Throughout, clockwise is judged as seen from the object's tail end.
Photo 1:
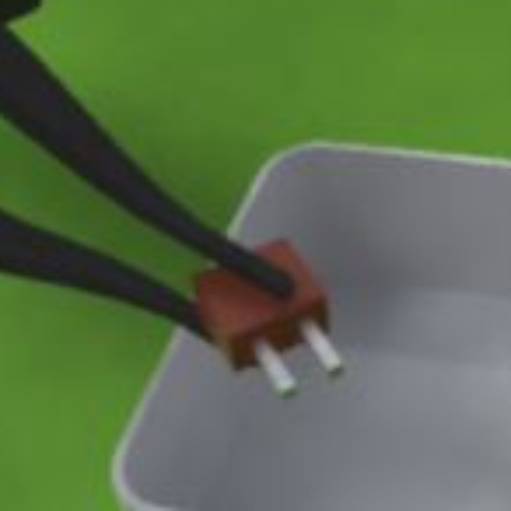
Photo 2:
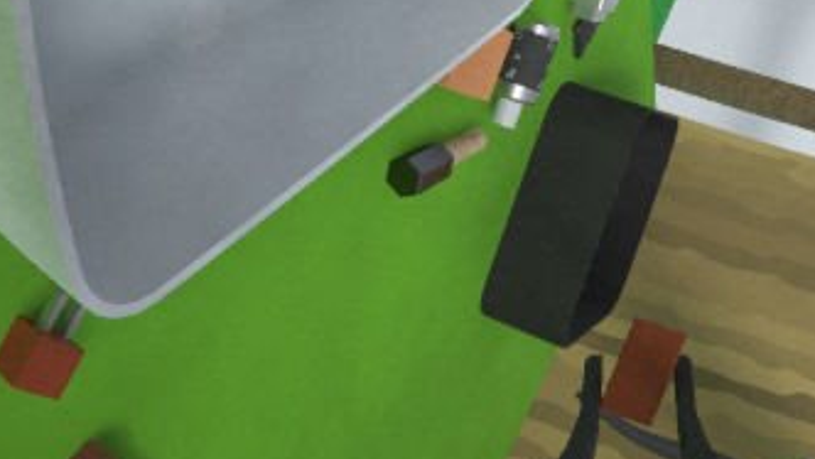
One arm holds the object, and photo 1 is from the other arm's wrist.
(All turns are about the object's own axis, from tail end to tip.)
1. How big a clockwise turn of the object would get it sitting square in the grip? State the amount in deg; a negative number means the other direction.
-21
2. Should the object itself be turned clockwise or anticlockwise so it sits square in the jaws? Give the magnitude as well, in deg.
anticlockwise, 21 degrees
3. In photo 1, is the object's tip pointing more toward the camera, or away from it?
toward
